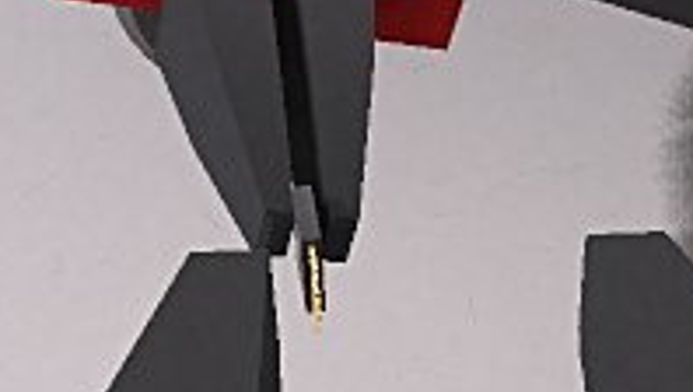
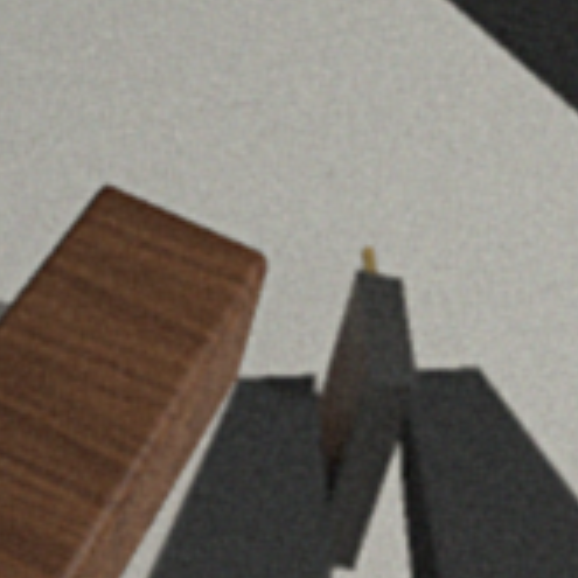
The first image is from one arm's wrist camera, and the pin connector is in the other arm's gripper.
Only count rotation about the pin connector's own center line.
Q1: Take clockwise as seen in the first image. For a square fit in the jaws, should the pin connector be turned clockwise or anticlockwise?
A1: Clockwise
